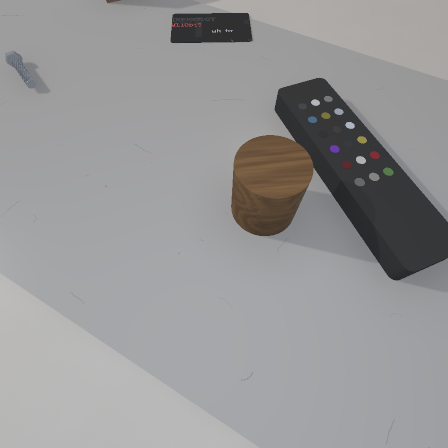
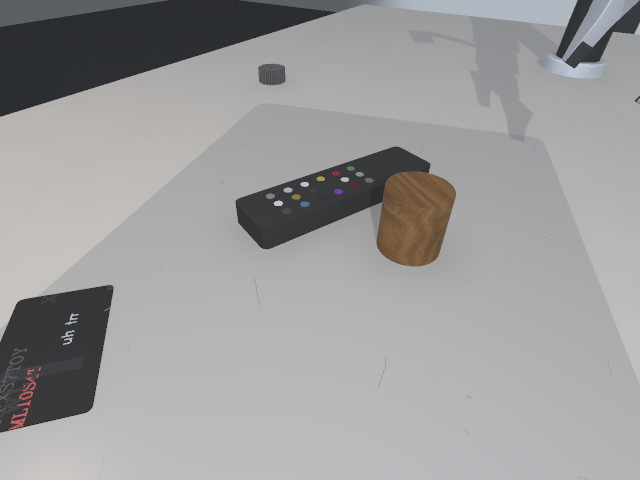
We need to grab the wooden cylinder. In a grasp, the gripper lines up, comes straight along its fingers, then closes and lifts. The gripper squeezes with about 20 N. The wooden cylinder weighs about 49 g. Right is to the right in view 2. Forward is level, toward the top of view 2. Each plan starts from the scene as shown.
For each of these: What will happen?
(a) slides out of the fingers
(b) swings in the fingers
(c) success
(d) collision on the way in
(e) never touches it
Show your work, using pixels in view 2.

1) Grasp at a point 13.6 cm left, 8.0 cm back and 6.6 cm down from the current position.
Open fingertips: (412, 179) and (441, 256)
Their height above the table: 2.9 cm
Way in: clear.
The fingers overlap it by 2.4 cm from their tips.
Width at the pads: 4.5 cm
Once gripped, the pads press on it about 5° from head-on.
Weight: about 49 g
Center of mass: (413, 218)
The pads can hold that.
Answer: c

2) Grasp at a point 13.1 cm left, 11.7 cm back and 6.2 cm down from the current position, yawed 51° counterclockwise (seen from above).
Open fingertips: (383, 214) and (523, 275)
Their height above the table: 3.3 cm
Way in: a finger hits the wooden cylinder at (395, 188).
Answer: d

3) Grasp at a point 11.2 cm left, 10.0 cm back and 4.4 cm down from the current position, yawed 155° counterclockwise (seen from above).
Open fingertips: (466, 245) and (485, 171)
Their height above the table: 5.1 cm
Way in: clear.
Between the pads: nothing. They close 0.8 cm to the side of it.
Answer: e

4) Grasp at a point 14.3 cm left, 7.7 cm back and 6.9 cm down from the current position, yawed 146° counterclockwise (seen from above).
Open fingertips: (386, 249) and (436, 187)
Their height above the table: 2.6 cm
Way in: clear.
The fingers overlap it by 2.8 cm from their tips.
Width at the pads: 4.5 cm
Once gripped, the pads press on it head-on.
Weight: about 49 g
Center of mass: (413, 218)
The pads can hold that.
Answer: c

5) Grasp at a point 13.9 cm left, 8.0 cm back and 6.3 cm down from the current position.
Open fingertips: (409, 176) and (438, 252)
Their height above the table: 3.2 cm
Way in: clear.
The fingers overlap it by 2.1 cm from their tips.
Width at the pads: 4.5 cm
Once gripped, the pads press on it head-on.
Weight: about 49 g
Center of mass: (413, 218)
The pads can hold that.
Answer: c

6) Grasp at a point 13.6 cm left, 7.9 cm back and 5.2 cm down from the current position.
Open fingertips: (416, 162) and (447, 236)
Their height above the table: 4.3 cm
Way in: clear.
The fingers overlap it by 0.8 cm from their tips.
Width at the pads: 4.4 cm
Once gripped, the pads press on it about 5° from head-on.
Weight: about 49 g
Center of mass: (413, 218)
The pads can hold that.
Answer: c

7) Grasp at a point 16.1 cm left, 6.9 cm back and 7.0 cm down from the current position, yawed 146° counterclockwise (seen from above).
Open fingertips: (355, 241) and (410, 182)
Their height above the table: 2.5 cm
Way in: clear.
The fingers overlap it by 1.7 cm from their tips.
They meet a corner or a slope.
That's too steep for friction to hold.
Answer: a

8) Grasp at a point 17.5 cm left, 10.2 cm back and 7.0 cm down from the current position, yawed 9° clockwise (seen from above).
Open fingertips: (367, 286) and (375, 199)
Their height above the table: 2.4 cm
Way in: a finger hits the wooden cylinder at (403, 173).
Answer: d
